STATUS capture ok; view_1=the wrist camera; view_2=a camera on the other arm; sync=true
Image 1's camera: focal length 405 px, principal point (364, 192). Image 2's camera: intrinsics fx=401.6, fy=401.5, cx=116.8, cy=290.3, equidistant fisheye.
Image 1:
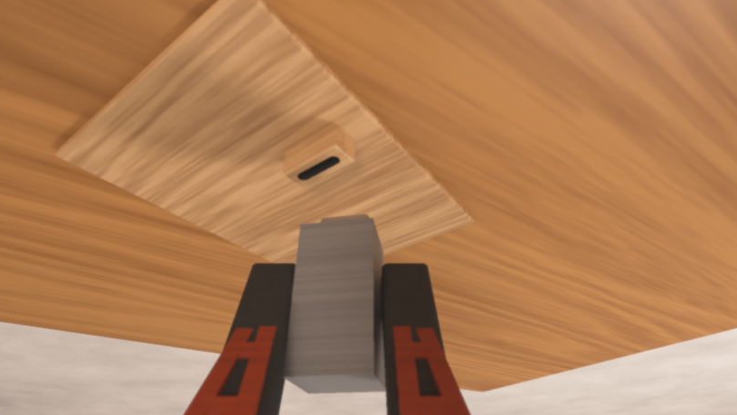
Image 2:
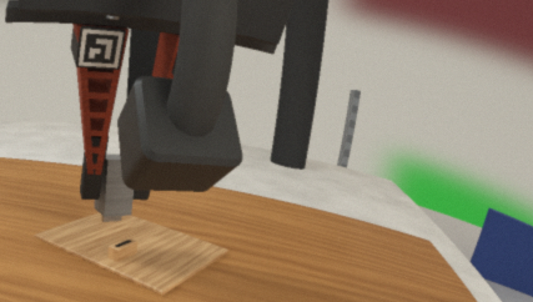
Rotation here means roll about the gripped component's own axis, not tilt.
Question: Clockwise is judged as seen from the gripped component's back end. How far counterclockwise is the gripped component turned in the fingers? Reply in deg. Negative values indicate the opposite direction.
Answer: 10
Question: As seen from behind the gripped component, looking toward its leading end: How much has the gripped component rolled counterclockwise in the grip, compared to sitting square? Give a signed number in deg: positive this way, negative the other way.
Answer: 10
